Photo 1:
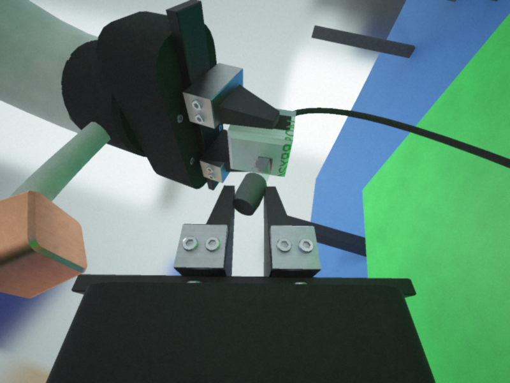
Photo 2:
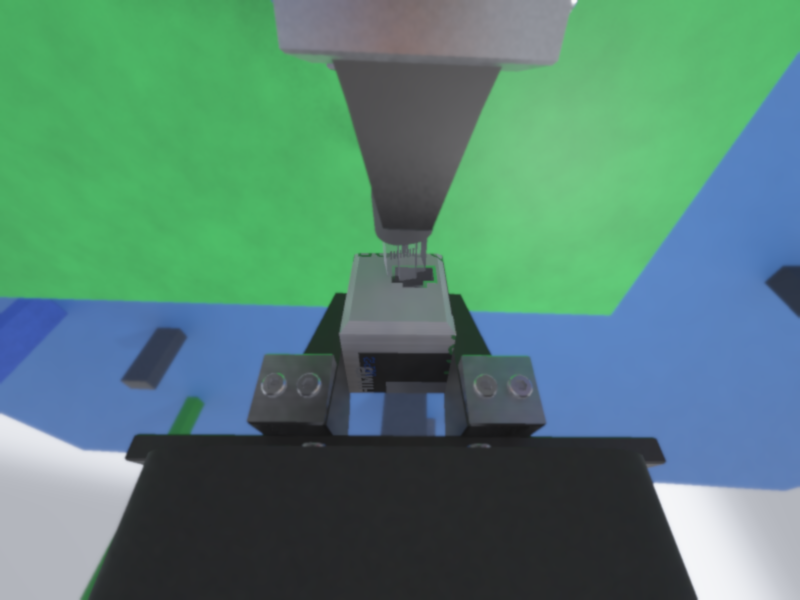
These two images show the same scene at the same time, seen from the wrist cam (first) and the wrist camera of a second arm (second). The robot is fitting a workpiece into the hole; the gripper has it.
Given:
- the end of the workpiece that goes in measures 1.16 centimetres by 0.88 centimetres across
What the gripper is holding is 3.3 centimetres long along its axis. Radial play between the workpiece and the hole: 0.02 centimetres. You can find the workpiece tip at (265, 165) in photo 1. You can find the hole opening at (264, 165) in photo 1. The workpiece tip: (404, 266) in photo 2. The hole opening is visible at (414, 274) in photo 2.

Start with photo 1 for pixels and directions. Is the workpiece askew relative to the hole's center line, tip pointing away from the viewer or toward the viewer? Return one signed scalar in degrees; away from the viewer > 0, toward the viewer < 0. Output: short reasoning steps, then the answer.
Tip at (265, 165)
30 mm back along its center line: (245, 202)
If it were straight, that would be at (257, 206)
The difference has a component of 0.5 px toward the viewer
At about 1.04 px/mm, that's 0.5 / 1.04 = 0.5 mm
Its back end leans asin(0.5 / 30) = 1° that way, so its tip points away from the viewer
=> 1
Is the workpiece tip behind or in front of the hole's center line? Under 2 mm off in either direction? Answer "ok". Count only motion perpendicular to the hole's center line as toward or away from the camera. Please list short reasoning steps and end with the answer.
Photo 1: tip at (265, 165), hole at (264, 165)
Photo 2: tip at (404, 266), hole at (414, 274)
Let g be the gap along the axis, d the offset away from photo 1's camera, and s the offset to the right in photo 1
s ≈ 0.3 mm
In photo 1 it looks -0.3 mm out along the axis: 0.72 g + 0.69 d = -0.3
In photo 2 it looks -3.1 mm across the axis (right is positive): 1.0 d = -3.1
Solving: g = 2.6 mm, d = -3.1 mm
=> In front
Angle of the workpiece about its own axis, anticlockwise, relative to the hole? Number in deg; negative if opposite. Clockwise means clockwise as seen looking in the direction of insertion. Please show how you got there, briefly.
Across its tip, its midline runs from (258, 164) to (272, 166)
Matched to the hole, that would run from (258, 162) to (272, 167)
So it's rolled about 11° anticlockwise
=> 11
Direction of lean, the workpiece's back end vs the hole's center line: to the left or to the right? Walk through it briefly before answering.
Tip at (265, 165)
30 mm back along its center line: (245, 202)
If it were straight, that would be at (257, 206)
The difference has a component of 11.8 px to the left
At about 1.93 px/mm, that's 11.8 / 1.93 = 6.1 mm
Its back end leans asin(6.1 / 30) = 12° that way, so its tip points to the right
=> Left
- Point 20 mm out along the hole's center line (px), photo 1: (259, 190)
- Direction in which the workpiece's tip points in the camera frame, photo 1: [0.37, -0.72, 0.59]
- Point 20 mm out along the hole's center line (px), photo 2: (417, 215)
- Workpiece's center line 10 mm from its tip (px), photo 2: (404, 242)
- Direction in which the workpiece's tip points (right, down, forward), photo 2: [0.02, 0.59, 0.81]
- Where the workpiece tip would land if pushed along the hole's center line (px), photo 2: (404, 273)
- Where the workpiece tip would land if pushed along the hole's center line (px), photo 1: (265, 162)
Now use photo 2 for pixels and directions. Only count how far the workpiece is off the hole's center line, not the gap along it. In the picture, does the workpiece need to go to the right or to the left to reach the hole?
It needs to go to the right.
